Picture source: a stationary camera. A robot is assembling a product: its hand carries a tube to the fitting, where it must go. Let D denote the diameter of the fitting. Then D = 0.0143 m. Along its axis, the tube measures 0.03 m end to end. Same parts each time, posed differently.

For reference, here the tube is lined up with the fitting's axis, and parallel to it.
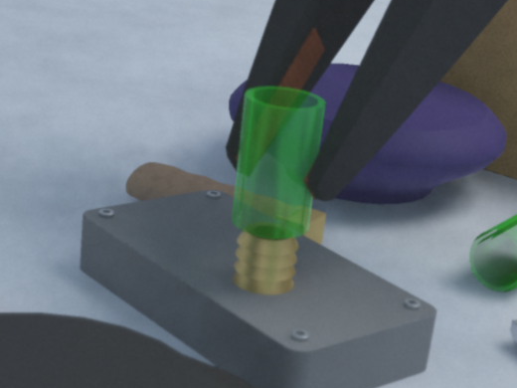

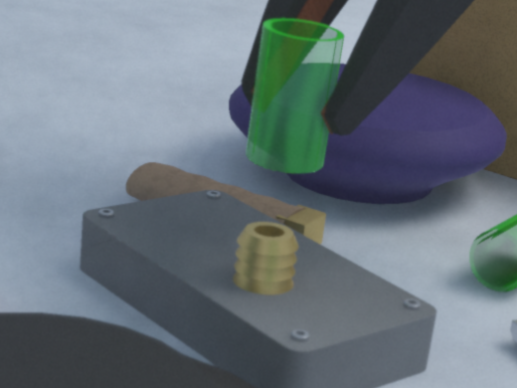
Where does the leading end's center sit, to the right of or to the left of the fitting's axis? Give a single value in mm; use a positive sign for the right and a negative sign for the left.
+1.4
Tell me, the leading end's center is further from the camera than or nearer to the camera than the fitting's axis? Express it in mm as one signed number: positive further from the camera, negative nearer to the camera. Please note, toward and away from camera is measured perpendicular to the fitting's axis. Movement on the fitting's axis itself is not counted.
+2.3
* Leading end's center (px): (284, 159)
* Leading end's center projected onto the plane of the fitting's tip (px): (275, 228)

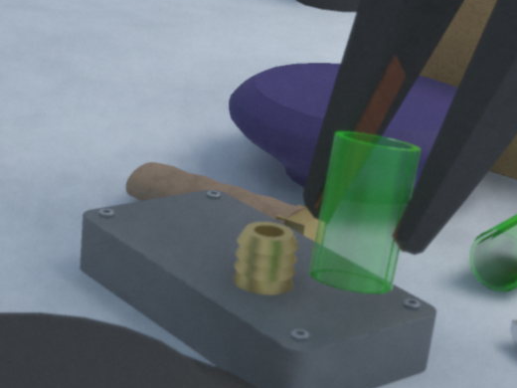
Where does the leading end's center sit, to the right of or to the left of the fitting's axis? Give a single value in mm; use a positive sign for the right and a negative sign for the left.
+19.1
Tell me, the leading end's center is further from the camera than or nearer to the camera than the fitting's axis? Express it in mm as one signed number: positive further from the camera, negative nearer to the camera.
-26.5
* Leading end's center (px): (350, 281)
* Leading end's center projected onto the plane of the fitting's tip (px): (349, 288)

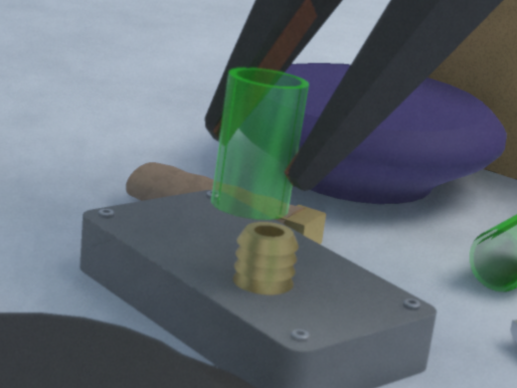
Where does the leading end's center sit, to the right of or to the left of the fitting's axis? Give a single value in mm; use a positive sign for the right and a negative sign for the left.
-5.2
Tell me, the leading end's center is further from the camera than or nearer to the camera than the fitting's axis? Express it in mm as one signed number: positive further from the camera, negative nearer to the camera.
-0.7
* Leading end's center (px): (249, 207)
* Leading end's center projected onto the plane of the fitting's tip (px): (246, 229)

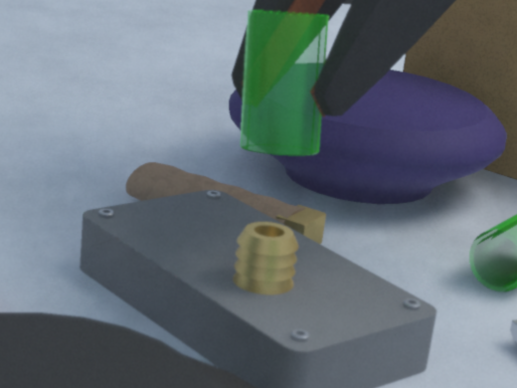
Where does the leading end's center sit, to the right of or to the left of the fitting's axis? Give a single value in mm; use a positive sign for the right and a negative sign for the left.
0.0
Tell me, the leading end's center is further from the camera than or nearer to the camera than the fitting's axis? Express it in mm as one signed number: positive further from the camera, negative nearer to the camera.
0.0
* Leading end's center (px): (279, 149)
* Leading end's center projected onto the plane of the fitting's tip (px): (269, 231)

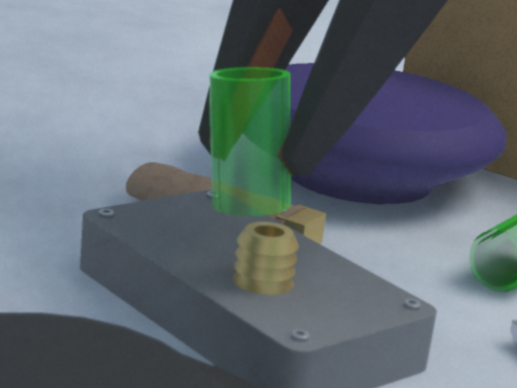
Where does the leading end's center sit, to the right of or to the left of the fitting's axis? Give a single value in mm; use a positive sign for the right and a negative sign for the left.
-4.7
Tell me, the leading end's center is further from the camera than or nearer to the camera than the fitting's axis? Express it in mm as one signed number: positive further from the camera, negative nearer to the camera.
-2.2
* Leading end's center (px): (251, 206)
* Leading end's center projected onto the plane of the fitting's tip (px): (248, 232)

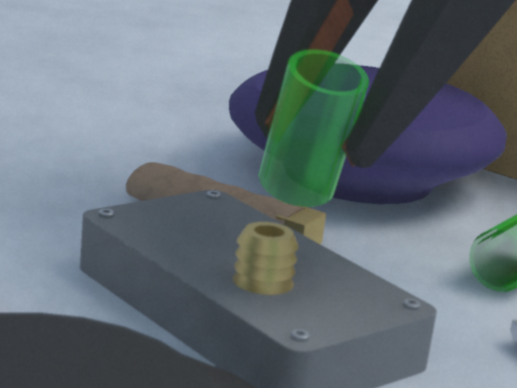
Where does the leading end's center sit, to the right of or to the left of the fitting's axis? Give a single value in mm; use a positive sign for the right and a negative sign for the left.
+4.8
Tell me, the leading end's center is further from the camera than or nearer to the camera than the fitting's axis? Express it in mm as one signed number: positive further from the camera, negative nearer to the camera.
+2.9
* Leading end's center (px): (296, 183)
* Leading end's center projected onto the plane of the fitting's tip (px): (290, 228)
